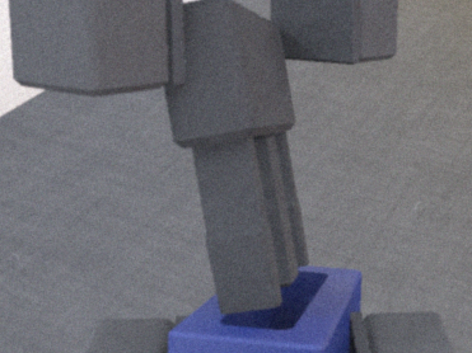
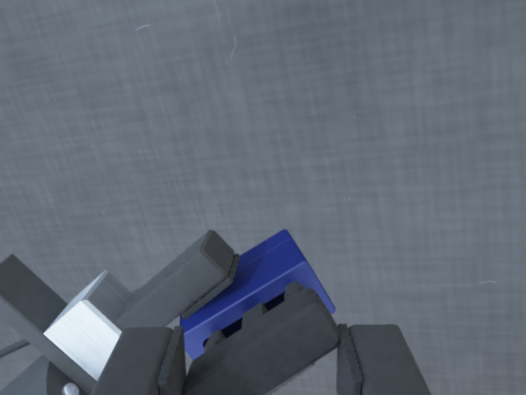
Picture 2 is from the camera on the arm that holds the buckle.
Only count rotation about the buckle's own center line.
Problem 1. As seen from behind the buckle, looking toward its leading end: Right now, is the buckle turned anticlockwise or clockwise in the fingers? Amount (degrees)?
anticlockwise, 32 deg
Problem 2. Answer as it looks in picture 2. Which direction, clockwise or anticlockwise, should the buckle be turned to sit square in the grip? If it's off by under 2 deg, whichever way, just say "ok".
clockwise
